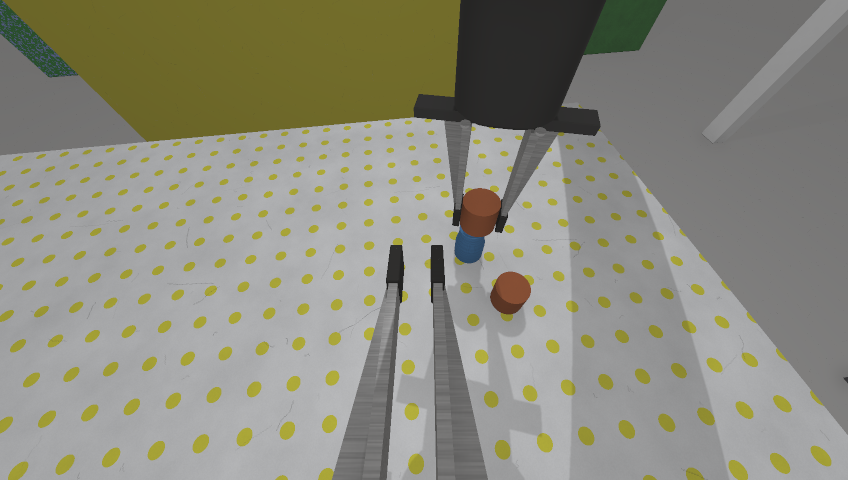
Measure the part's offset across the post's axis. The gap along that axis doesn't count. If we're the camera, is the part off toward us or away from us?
toward us
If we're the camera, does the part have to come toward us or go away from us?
away from us
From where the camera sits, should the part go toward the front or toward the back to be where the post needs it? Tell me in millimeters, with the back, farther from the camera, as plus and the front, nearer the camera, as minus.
+5.6 mm
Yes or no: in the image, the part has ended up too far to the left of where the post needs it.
No
